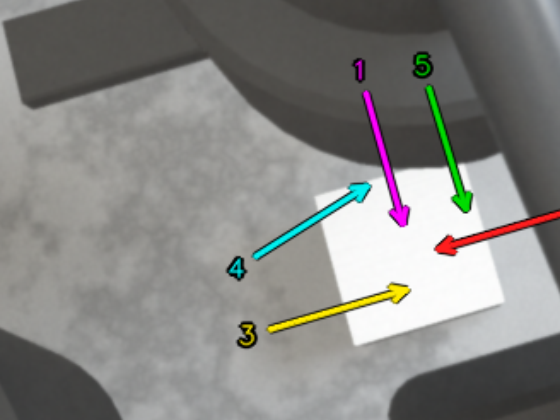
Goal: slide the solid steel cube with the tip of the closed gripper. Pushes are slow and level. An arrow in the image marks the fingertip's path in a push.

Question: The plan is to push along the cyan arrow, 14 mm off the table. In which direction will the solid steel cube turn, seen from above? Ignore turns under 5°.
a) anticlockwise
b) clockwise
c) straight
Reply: b
